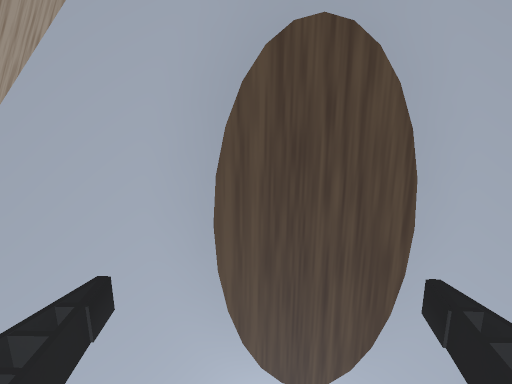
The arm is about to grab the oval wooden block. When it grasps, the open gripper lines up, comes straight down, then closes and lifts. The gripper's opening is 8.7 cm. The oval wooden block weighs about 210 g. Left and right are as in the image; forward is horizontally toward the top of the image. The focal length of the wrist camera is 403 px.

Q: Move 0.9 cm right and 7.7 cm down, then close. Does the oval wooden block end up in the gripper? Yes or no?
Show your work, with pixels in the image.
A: Open fingertips: (193, 205) and (381, 205)
Their height above the table: 0.9 cm
Way in: a finger hits the oval wooden block at (398, 238).
Answer: No
